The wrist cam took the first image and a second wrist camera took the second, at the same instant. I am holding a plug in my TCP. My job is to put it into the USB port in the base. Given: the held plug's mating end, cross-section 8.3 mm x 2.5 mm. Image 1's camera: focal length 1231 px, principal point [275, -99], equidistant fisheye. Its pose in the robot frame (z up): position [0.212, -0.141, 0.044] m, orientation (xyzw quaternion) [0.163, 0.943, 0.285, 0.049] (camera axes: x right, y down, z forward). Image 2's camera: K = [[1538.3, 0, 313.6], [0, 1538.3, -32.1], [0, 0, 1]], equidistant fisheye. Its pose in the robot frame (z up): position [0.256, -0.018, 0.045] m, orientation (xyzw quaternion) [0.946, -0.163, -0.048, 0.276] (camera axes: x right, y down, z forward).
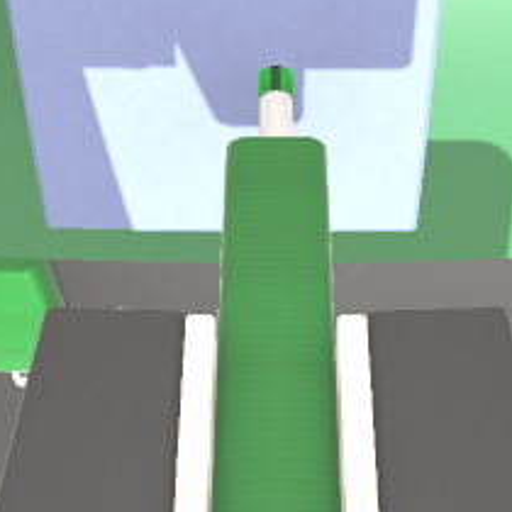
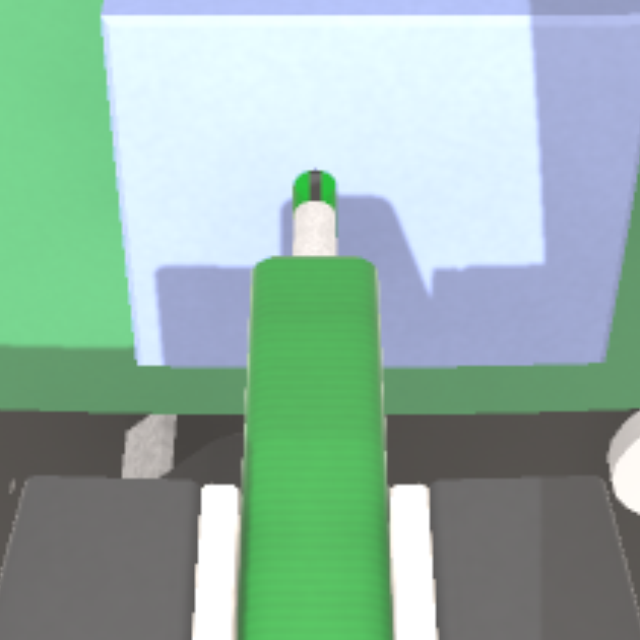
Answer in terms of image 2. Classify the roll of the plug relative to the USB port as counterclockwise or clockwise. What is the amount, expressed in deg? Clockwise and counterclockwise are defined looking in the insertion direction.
0°
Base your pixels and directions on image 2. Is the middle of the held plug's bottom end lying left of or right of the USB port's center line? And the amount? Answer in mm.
0.0 mm
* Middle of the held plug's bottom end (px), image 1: [276, 128]
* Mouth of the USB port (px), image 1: [275, 106]
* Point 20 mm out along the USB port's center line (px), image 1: [275, 310]
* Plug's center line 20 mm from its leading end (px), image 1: [276, 340]
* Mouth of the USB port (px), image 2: [315, 221]
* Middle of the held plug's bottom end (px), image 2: [314, 249]
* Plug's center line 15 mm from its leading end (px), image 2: [314, 437]
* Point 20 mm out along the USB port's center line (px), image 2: [315, 473]
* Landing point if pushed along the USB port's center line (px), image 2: [314, 222]
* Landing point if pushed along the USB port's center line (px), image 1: [276, 106]
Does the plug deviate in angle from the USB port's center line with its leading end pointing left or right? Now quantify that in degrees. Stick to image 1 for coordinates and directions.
0°
